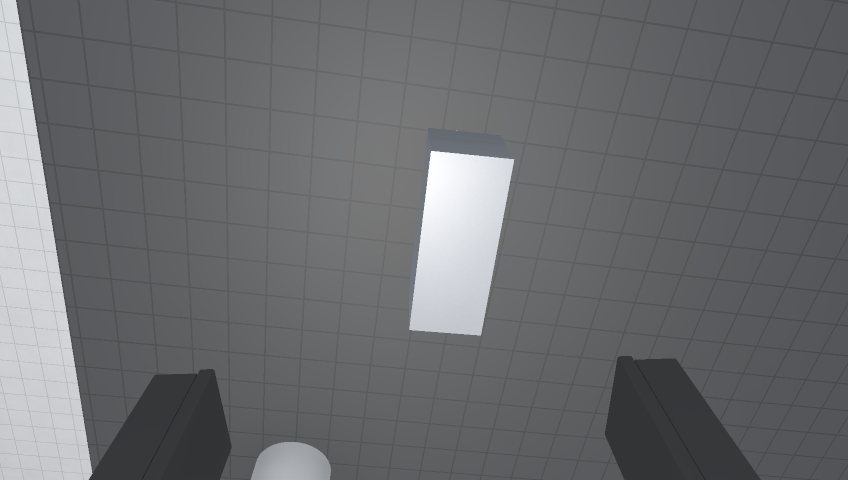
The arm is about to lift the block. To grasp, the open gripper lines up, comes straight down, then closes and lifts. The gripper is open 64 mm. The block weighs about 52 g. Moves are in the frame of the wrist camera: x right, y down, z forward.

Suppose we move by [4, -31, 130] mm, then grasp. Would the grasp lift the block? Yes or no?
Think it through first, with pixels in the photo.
Open fingertips: [352, 232] and [511, 228]
Their height above the table: 2 mm
Way in: clear.
The fingers overlap it by 28 mm from their tips.
Width at the pads: 28 mm
Once gripped, the pads press on it head-on.
Weight: about 52 g
Center of mass: [454, 232], 5 mm horizontally from the middle of where it's gripped
The pads can hold that.
Answer: Yes

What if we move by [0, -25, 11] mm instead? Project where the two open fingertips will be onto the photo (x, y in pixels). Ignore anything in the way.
[245, 252] and [590, 242]
